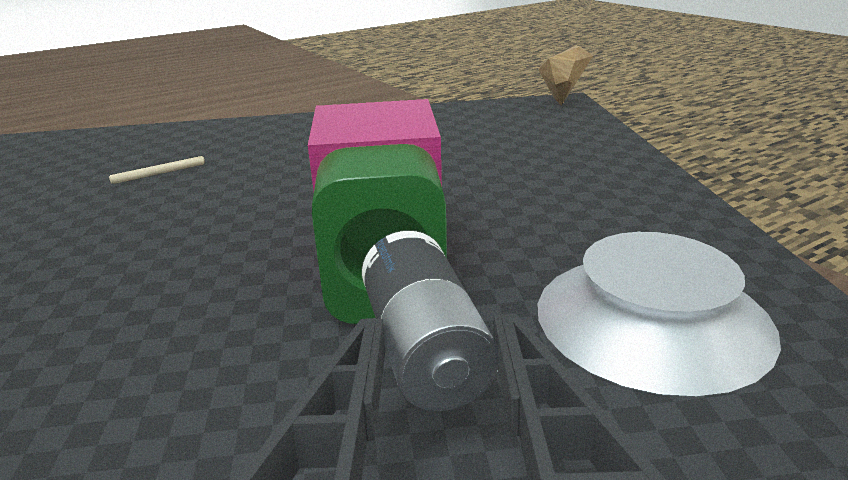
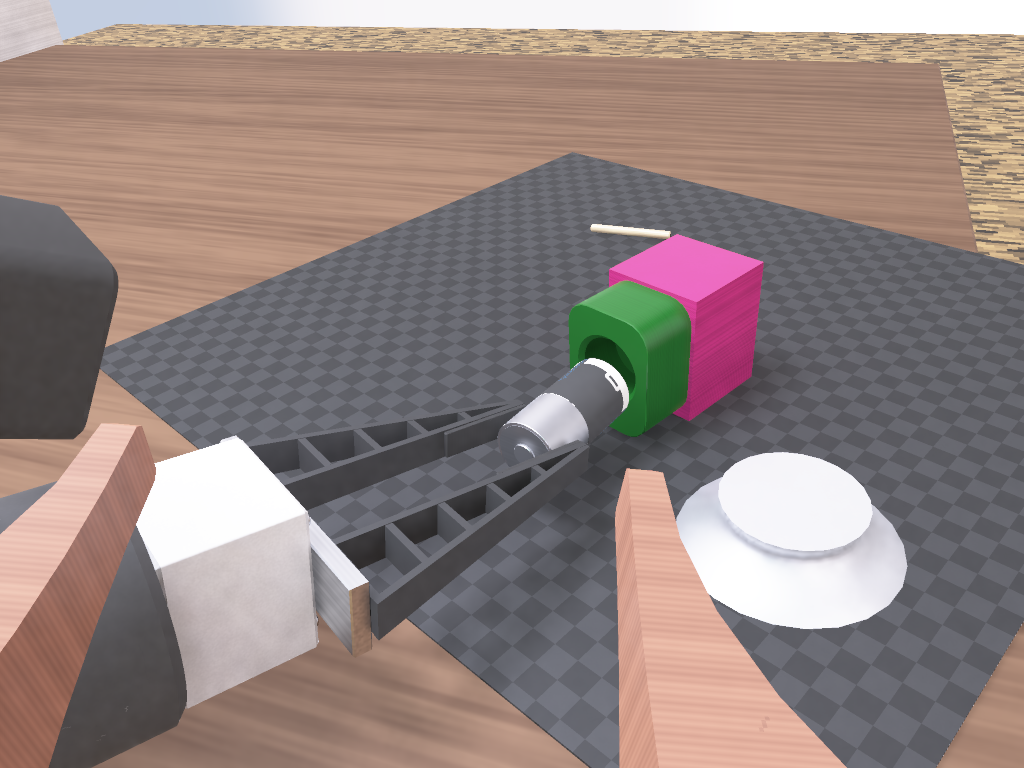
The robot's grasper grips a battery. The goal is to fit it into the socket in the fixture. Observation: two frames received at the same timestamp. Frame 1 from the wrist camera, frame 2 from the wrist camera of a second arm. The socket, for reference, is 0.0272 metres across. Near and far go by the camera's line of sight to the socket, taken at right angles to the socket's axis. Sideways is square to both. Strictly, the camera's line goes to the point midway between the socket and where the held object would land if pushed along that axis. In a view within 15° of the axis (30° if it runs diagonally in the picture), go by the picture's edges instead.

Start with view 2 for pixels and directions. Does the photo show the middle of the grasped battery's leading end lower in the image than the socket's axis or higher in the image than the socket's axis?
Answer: lower
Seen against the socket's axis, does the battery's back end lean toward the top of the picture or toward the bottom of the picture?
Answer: down
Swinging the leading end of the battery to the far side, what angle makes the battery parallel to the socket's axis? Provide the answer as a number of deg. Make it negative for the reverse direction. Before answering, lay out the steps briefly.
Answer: Leading end at [601, 387]
50 mm back along its center line: [525, 454]
If it were straight, that would be at [508, 445]
The difference has a component of 8.4 px to the near side
At about 1.44 px/mm, that's 8.4 / 1.44 = 5.8 mm
Its back end leans asin(5.8 / 50) = 7° that way, so its leading end points to the far side
=> -7
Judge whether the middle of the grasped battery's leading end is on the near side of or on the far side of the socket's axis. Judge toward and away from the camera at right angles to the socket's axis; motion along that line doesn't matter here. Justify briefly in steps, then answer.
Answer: View 2: leading end at [601, 387], socket at [606, 370]
View 1: leading end at [403, 267], socket at [382, 252]
Let g be the gap along the axis, d the offset away from view 2's camera, and s the offset downward in view 2
s ≈ 4.6 mm
In view 2 it looks 5.3 mm out along the axis: 0.78 g + 0.63 d - 0.01 s = 5.3
In view 1 it looks 6.1 mm across the axis (right is positive): -0.7 d + 0.71 s = 6.1
Solving: g = 10.1 mm, d = -4.0 mm
=> near side
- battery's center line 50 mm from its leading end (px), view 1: [450, 370]
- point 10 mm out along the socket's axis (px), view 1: [383, 268]
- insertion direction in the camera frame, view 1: [-0.09, -0.48, 0.87]
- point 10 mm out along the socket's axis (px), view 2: [589, 380]
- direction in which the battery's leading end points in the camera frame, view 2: [0.60, -0.47, 0.65]
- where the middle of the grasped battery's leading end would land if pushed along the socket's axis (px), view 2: [617, 376]
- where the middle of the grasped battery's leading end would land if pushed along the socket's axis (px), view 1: [401, 251]
